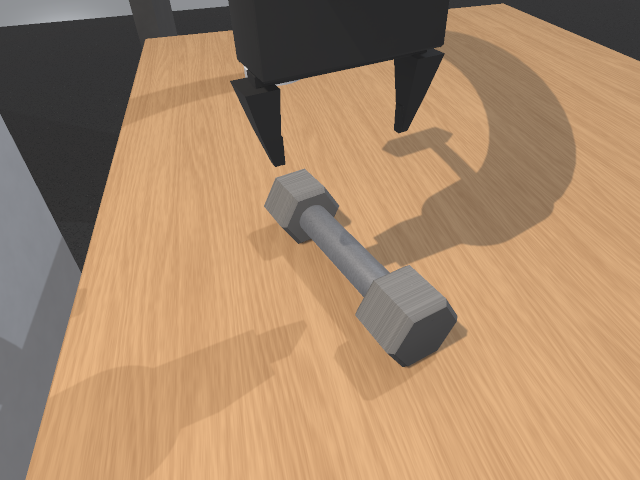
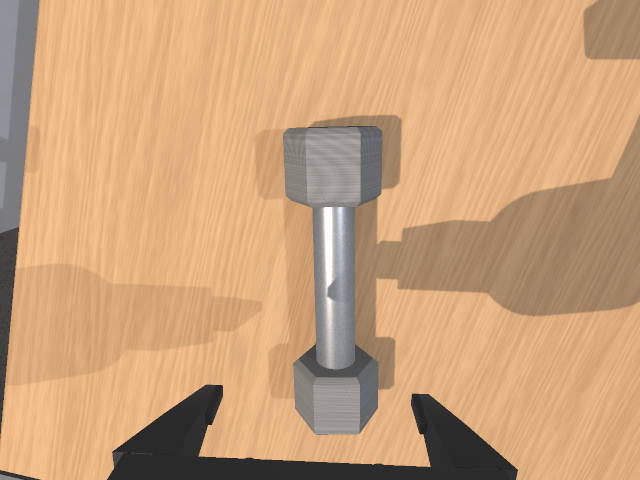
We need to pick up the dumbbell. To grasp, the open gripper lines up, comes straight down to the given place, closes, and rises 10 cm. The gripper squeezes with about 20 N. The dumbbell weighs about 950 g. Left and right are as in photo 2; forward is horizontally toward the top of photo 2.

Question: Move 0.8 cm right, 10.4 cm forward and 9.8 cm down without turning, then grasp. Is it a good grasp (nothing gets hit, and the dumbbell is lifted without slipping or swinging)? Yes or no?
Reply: No

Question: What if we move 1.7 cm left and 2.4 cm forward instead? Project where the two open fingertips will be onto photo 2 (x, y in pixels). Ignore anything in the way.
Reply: (173, 334) and (367, 343)
